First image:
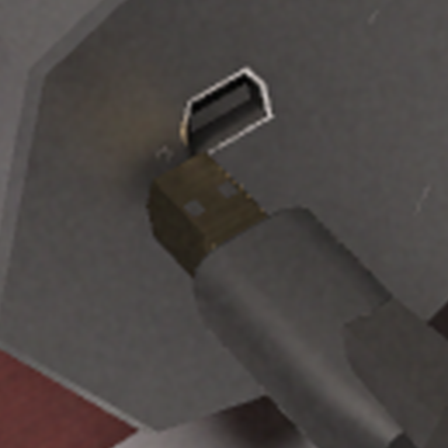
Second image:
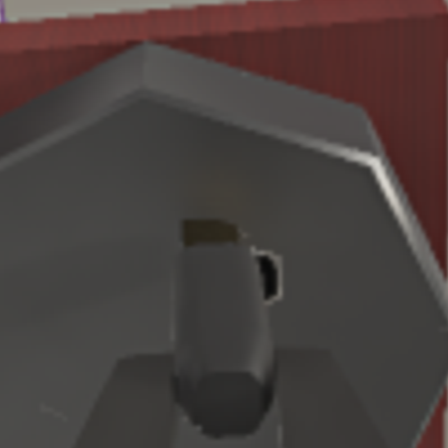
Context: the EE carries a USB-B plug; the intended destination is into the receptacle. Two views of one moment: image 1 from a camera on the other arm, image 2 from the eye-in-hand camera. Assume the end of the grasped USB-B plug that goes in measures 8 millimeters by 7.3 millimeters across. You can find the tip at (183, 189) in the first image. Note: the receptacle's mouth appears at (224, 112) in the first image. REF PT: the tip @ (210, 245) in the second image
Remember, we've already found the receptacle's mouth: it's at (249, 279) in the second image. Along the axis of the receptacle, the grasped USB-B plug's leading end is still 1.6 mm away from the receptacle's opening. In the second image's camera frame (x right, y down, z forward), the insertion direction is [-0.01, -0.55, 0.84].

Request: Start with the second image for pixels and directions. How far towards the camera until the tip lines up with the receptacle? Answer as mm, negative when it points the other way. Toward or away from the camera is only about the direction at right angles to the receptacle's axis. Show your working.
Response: The second image: tip at (210, 245), receptacle at (249, 279)
The first image: tip at (183, 189), receptacle at (224, 112)
Let g be the gap along the axis, d the offset away from the second image's camera, and s the offset to the right in the second image
s ≈ -5.0 mm
In the second image it looks -4.9 mm out along the axis: 0.47 g + 0.88 d + 0.02 s = -4.9
In the first image it looks 2.8 mm out along the axis: 0.8 g + 0.21 d - 0.56 s = 2.8
Solving: g = 1.7 mm, d = -6.3 mm
=> -6.3
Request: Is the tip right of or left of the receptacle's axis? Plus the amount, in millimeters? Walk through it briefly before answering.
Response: Tip at (210, 245), receptacle at (249, 279)
Gap along the axis ≈ 1.6 mm
Pushed straight in, it lands at (210, 239)
Its miss has a component of 37.1 px left
Scale that way ≈ 7.43 px/mm
Offset = 37.1 / 7.43 = 5.0 mm
=> 5.0 mm left
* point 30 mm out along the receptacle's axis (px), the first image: (411, 310)
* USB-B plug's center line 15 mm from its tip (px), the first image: (272, 283)
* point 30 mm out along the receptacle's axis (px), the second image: (258, 400)
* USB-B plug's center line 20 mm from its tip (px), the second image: (218, 320)
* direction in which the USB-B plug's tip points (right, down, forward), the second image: [-0.05, -0.54, 0.84]
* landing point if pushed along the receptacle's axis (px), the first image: (173, 179)
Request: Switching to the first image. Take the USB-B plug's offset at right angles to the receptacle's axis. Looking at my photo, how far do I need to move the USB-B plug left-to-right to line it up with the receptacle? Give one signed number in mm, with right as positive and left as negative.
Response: +7.6 mm
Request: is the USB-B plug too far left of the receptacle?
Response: yes
